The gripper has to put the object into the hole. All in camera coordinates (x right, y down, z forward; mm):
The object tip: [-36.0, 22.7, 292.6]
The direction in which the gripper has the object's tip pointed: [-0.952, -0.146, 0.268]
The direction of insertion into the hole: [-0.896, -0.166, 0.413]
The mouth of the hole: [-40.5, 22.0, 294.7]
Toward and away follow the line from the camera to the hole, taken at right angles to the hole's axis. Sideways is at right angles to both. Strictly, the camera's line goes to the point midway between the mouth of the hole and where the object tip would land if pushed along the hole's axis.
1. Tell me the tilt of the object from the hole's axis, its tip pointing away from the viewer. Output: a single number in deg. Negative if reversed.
-8.6
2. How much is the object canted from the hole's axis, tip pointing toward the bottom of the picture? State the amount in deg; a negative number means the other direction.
2.7
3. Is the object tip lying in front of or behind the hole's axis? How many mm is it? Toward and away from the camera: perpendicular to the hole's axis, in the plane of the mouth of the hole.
0.0 mm
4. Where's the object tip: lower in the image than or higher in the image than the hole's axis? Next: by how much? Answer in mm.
0.1 mm higher
